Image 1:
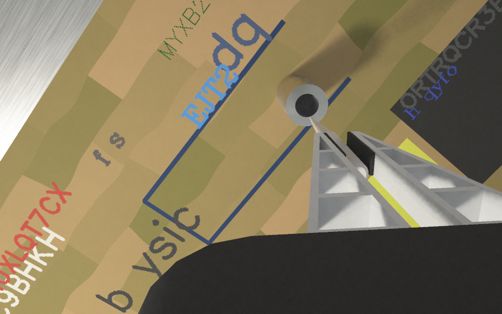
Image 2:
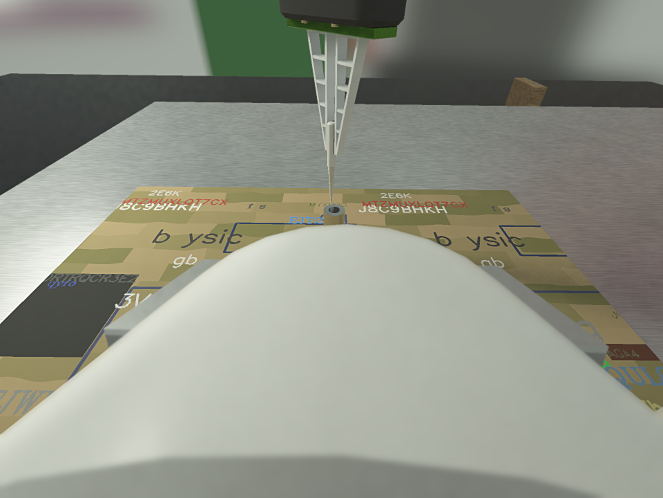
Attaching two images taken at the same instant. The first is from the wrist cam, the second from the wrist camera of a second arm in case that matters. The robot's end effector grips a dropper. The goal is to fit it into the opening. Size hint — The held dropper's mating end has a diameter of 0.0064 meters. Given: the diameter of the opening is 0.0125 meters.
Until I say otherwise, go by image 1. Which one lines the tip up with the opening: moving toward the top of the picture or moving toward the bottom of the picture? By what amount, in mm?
up, 4 mm

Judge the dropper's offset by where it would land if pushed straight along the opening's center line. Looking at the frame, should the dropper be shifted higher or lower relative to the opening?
Higher
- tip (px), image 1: (310, 117)
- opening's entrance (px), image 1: (306, 105)
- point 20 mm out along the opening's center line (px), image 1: (314, 113)
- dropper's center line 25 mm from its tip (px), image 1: (320, 130)
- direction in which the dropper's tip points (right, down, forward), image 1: [-0.03, -0.31, 0.95]
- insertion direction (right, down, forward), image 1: [-0.05, -0.31, 0.95]
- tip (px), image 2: (331, 202)
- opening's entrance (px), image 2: (334, 209)
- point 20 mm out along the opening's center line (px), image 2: (334, 193)
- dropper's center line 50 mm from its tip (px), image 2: (331, 155)
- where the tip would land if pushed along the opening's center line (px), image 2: (331, 211)
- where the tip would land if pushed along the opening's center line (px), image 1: (306, 113)

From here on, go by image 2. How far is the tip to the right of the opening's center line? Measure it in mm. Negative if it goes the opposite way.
-3

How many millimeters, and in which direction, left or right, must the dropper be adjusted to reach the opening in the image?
3 mm, right
